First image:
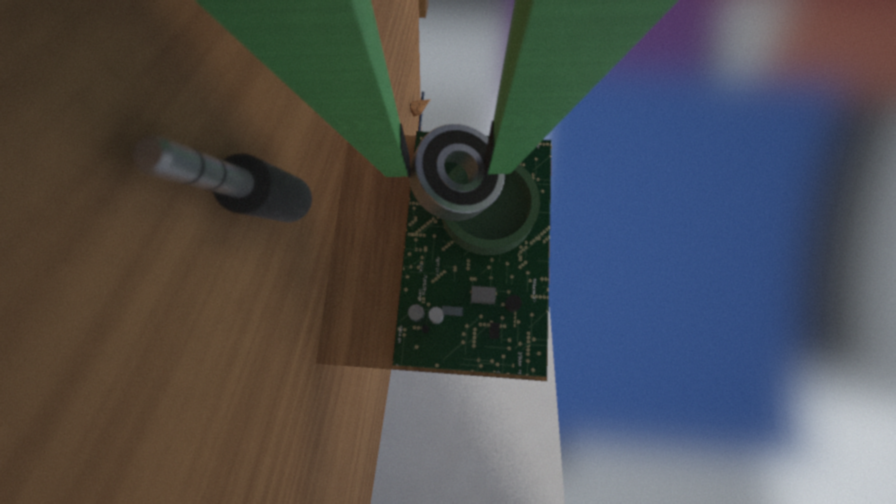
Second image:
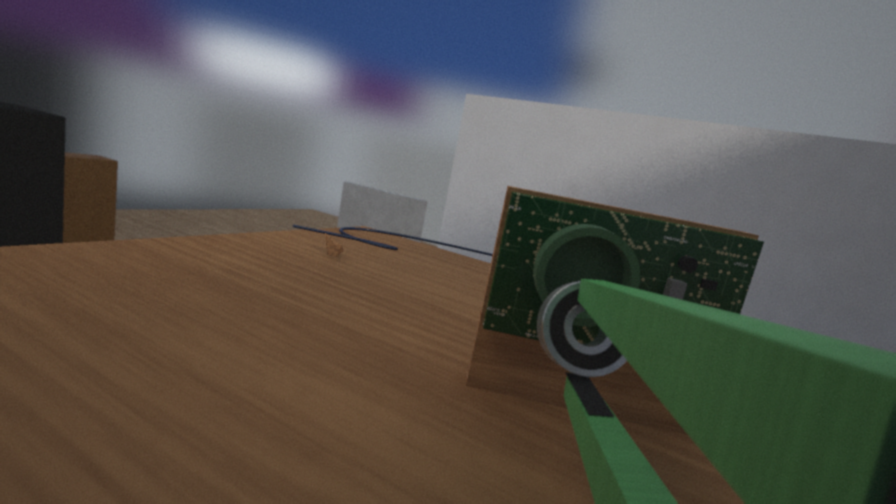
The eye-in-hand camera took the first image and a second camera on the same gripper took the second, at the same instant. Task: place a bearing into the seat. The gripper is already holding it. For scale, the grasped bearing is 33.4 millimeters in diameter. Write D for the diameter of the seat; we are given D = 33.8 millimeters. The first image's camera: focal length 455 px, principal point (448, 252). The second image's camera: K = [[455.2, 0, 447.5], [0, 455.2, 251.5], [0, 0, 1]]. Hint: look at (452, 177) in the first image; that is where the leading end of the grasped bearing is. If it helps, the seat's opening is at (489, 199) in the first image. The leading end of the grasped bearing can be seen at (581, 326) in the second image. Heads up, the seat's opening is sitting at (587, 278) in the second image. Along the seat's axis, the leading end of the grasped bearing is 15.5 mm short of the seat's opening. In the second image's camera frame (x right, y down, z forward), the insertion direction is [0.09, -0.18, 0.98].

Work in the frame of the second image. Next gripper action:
Tilt the bearing's tail end 4° to the left and 17° toward the bottom of the picture, pivoting on its leading end. Shift the bearing 4.5 mm to the right and 15.0 mm toward the top of the picture. Then push it straight in.
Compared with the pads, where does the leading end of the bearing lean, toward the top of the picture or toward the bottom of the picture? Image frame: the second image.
Down
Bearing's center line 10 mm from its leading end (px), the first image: (460, 167)
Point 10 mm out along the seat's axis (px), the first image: (492, 190)
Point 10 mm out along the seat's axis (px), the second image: (593, 284)
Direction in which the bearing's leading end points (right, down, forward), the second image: [0.02, 0.11, 0.99]
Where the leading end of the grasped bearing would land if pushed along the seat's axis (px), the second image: (574, 313)
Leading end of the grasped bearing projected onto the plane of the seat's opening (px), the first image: (452, 193)
